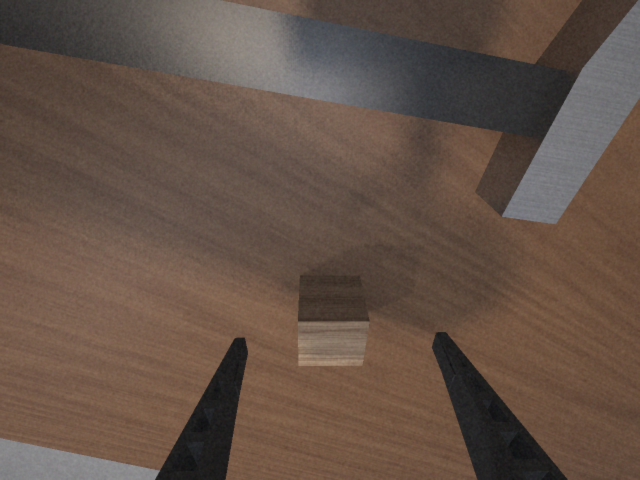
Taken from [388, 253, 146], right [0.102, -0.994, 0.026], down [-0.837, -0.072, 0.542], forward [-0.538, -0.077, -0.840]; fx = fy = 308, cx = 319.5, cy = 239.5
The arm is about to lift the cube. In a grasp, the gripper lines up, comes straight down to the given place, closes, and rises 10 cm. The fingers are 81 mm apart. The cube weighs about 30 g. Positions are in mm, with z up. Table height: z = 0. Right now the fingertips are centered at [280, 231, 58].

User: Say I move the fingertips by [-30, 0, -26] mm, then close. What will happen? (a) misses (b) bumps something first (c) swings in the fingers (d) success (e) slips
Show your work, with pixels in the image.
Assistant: Open fingertips: [256, 341] and [401, 337]
Their height above the table: 32 mm
Way in: clear.
The fingers overlap it by 5 mm from their tips.
Width at the pads: 36 mm
Once gripped, the pads press on it head-on.
Weight: about 30 g
Center of mass: [330, 319], 2 mm horizontally from the middle of where it's gripped
The pads can hold that.
Answer: d

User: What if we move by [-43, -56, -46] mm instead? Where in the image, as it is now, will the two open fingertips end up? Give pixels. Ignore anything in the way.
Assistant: [348, 333] and [473, 330]

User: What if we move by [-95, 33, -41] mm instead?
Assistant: [213, 383] and [328, 379]
